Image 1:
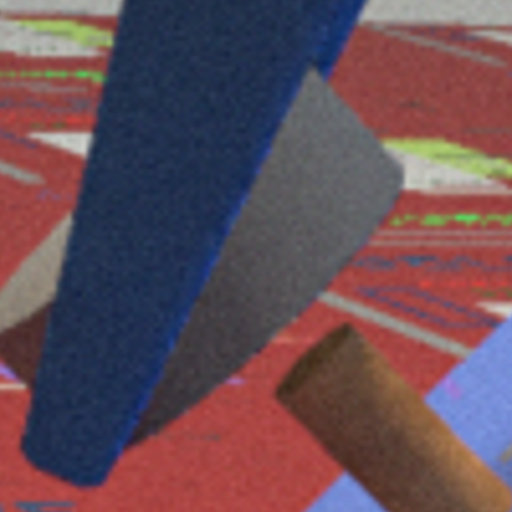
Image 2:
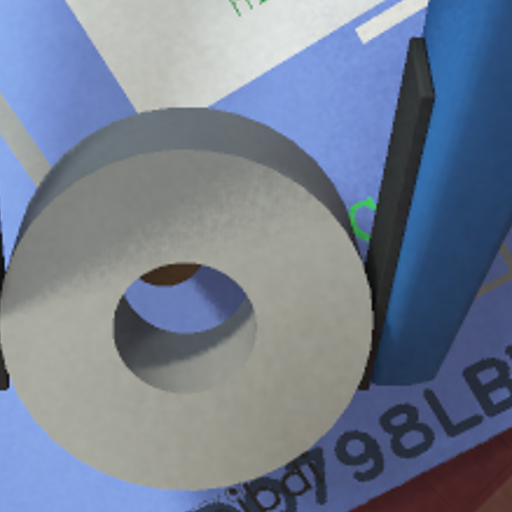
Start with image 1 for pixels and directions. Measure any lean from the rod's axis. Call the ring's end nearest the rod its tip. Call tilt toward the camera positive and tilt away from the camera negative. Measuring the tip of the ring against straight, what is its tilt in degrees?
+2°
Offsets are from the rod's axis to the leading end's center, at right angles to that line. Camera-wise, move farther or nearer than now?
Farther
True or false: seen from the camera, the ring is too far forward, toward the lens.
True
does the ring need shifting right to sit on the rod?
yes
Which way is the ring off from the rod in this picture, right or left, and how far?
Left, 1.1 mm
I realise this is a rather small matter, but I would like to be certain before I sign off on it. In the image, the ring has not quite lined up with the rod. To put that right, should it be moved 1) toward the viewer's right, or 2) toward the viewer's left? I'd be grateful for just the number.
1
